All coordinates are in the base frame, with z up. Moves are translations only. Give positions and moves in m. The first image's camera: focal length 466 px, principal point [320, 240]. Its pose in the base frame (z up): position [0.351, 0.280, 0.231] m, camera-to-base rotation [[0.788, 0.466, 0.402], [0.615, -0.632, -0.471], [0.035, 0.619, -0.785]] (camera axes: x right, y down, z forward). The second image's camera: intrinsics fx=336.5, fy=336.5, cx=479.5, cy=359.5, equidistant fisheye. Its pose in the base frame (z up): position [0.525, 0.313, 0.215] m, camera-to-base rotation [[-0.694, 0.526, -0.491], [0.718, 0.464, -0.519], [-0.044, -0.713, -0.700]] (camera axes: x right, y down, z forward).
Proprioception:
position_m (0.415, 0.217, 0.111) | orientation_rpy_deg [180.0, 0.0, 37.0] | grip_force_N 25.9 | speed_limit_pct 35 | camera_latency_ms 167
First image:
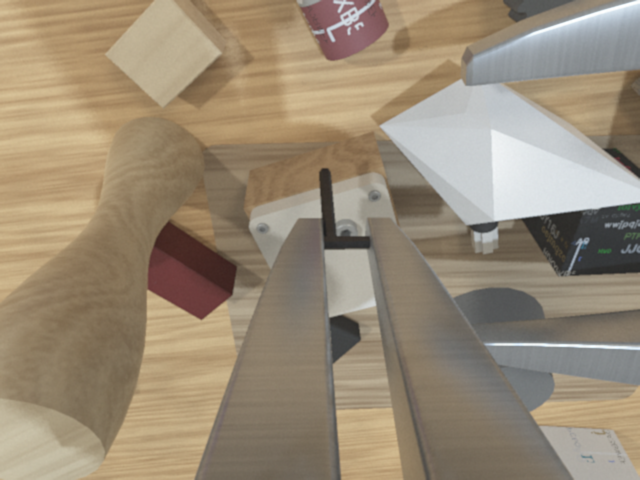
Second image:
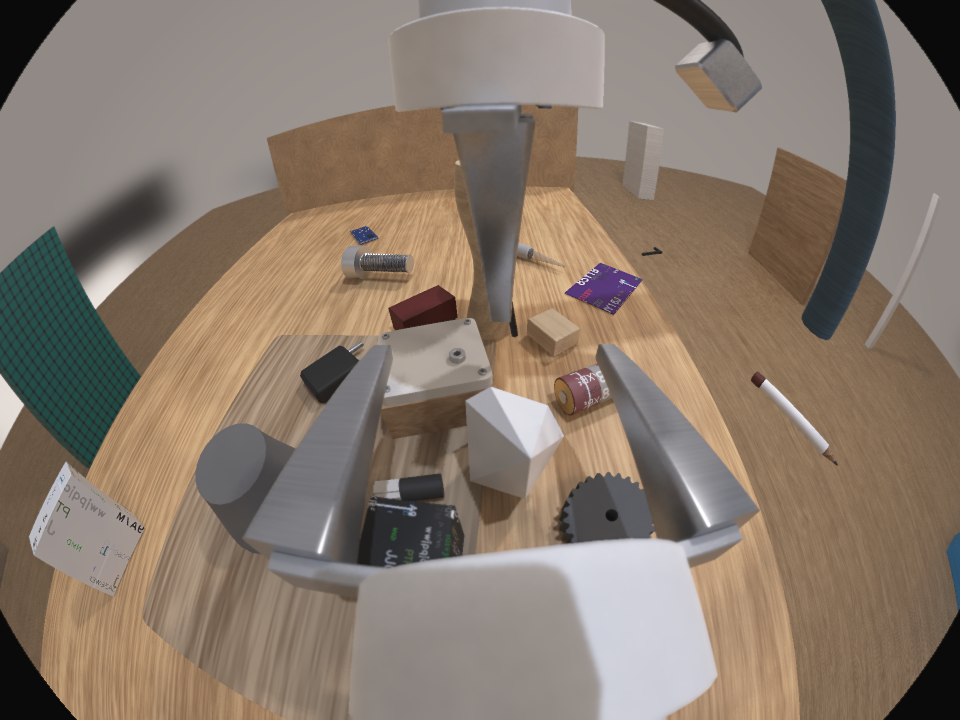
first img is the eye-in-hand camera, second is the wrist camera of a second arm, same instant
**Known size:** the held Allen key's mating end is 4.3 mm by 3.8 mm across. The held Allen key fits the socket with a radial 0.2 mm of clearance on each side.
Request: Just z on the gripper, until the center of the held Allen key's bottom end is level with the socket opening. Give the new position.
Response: (0.415, 0.217, 0.104)
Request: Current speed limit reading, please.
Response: 35%
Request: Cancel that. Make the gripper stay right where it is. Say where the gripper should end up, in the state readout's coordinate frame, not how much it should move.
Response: (0.415, 0.217, 0.111)
